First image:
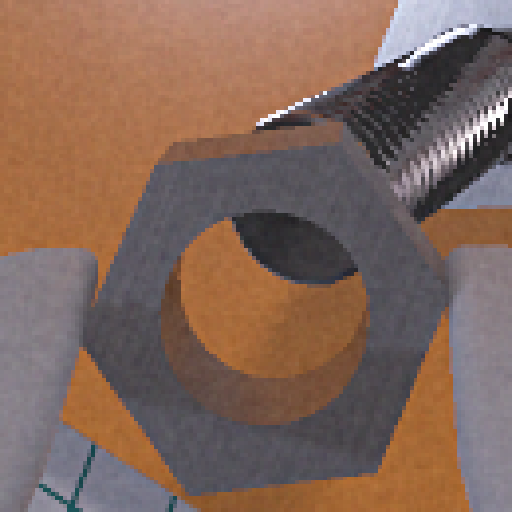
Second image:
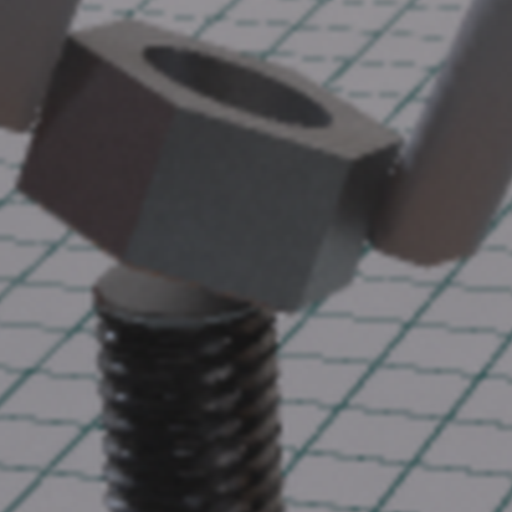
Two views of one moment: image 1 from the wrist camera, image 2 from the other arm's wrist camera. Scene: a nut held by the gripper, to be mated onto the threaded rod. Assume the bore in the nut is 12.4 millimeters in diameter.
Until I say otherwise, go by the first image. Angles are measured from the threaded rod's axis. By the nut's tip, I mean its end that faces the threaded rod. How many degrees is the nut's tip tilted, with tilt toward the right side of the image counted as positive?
-22°
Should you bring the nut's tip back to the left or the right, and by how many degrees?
The right, 22°
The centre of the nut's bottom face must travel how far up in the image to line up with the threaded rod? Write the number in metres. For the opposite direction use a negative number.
0.004
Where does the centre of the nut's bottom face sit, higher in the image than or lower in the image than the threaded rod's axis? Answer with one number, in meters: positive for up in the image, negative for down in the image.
-0.004
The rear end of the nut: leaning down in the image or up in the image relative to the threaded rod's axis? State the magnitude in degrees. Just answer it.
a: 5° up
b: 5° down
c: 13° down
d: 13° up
a
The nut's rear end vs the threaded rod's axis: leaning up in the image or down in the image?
Up
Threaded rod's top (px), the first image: [300, 200]
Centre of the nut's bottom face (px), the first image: [275, 280]
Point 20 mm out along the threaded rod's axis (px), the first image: [154, 287]
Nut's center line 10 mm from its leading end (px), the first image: [265, 317]
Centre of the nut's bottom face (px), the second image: [183, 241]
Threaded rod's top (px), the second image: [183, 281]
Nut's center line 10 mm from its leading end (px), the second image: [237, 89]
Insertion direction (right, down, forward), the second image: [0.03, 0.87, 0.50]
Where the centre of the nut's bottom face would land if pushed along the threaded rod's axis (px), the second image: [186, 305]
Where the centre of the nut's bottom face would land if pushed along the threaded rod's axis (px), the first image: [302, 261]
